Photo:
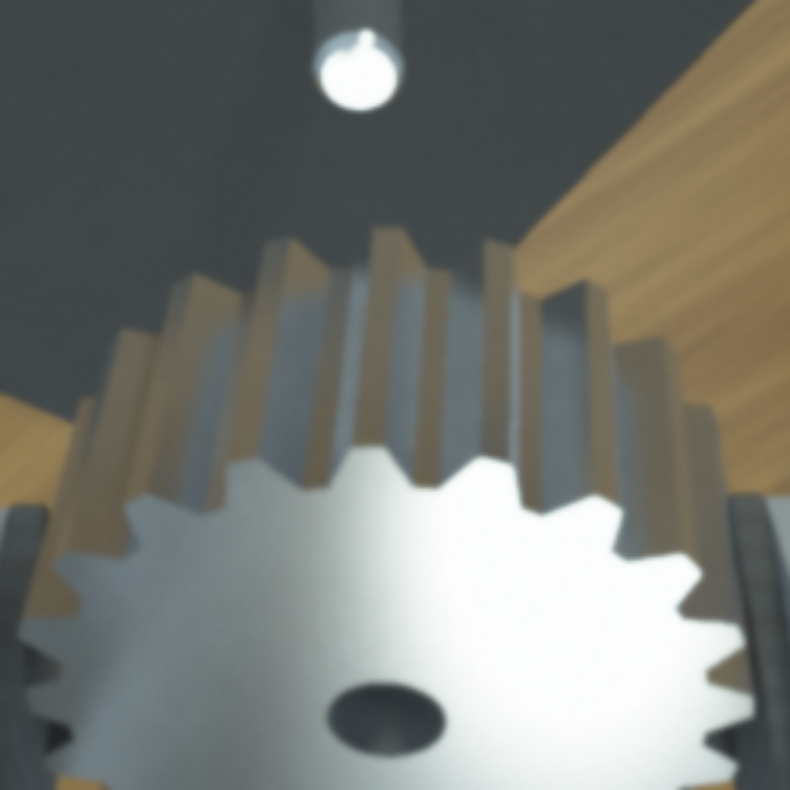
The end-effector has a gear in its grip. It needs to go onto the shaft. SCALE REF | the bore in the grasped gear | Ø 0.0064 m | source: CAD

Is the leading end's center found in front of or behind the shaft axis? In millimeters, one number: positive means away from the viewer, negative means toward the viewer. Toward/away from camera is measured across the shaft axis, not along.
5.2

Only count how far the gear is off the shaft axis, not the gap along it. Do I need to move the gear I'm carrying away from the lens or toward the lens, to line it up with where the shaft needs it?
I need to move it toward the lens.

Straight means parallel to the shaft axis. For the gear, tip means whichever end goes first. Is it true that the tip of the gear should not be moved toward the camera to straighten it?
No

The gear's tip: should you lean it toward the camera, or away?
toward

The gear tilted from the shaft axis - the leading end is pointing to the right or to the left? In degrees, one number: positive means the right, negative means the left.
4

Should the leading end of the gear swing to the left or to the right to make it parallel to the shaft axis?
Left

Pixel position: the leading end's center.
(402,500)

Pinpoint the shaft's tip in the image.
(358,77)

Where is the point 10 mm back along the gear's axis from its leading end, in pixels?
(393,627)

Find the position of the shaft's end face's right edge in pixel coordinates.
(393,78)

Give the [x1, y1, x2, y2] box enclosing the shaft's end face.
[324, 47, 393, 106]

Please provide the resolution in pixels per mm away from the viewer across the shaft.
12.7

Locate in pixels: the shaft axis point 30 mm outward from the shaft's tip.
(360,401)

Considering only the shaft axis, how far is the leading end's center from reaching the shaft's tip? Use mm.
33.0 mm

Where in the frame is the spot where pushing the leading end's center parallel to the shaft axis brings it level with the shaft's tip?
(393,141)

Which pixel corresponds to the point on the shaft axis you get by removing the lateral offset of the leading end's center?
(361,440)

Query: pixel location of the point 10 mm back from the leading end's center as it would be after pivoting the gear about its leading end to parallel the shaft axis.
(406,639)
